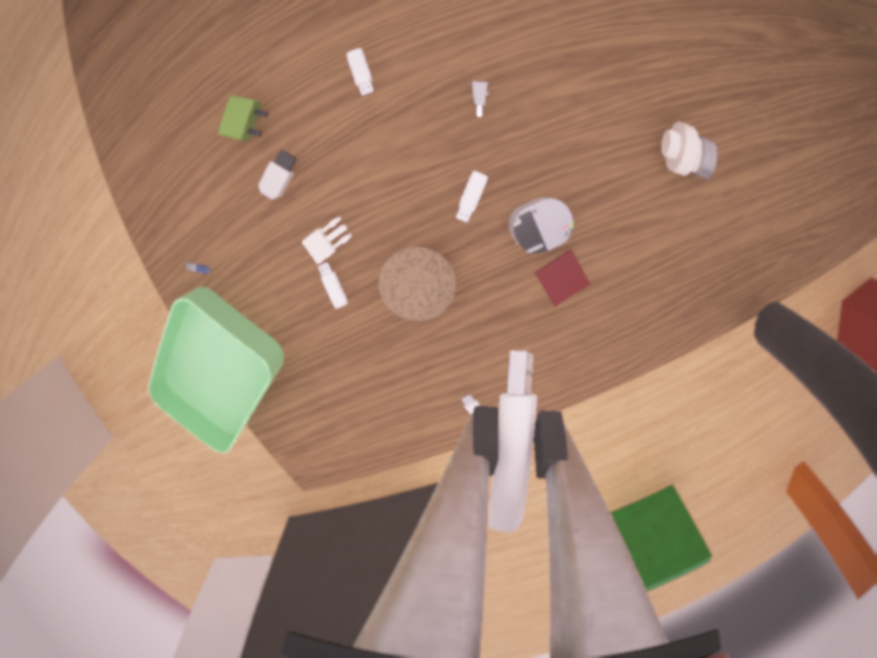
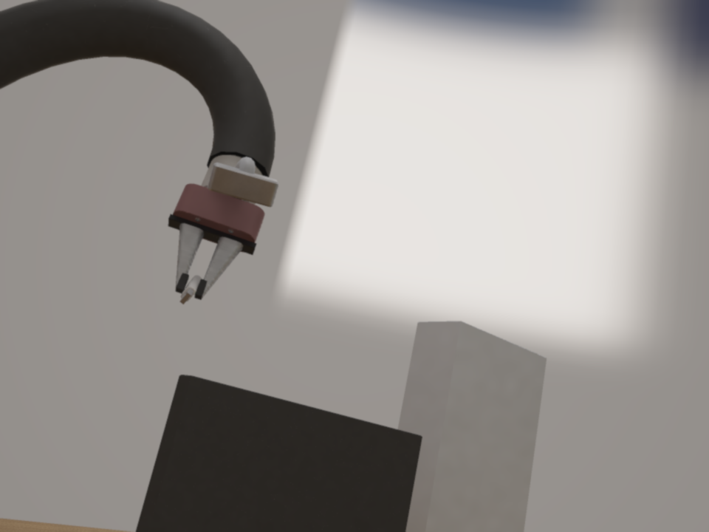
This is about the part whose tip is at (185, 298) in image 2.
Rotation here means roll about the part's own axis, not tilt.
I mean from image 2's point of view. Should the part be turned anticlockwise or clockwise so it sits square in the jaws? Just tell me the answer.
anticlockwise
